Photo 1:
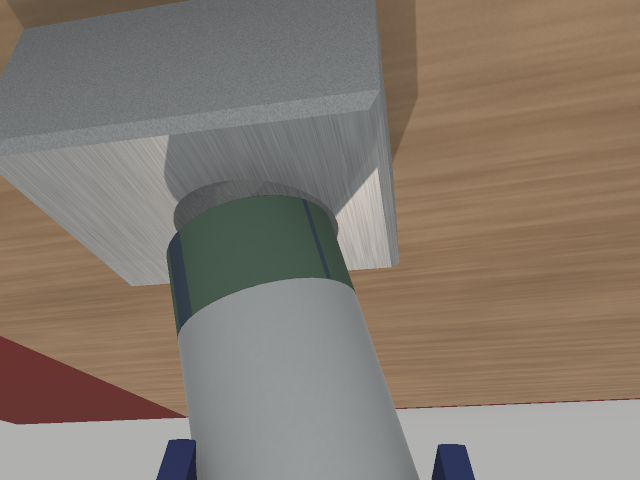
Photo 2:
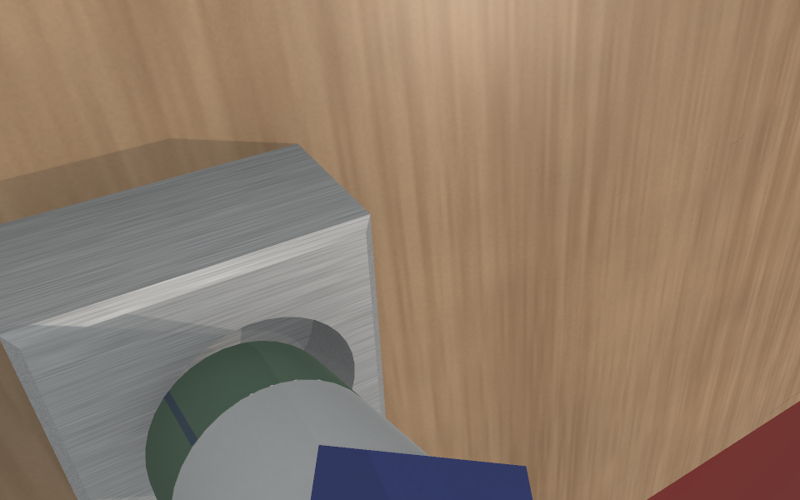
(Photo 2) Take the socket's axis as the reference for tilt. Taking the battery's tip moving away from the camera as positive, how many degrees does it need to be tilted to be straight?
-15°
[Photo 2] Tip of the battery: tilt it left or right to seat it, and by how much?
Right by 6°
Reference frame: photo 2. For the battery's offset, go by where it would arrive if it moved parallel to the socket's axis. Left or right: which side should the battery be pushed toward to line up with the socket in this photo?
right
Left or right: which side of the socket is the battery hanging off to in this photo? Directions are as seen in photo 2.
left
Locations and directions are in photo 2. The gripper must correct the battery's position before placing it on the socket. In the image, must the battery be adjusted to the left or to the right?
To the right
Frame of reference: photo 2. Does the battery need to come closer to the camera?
No.
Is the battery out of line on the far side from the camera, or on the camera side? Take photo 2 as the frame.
On the camera side, 1.9 mm.
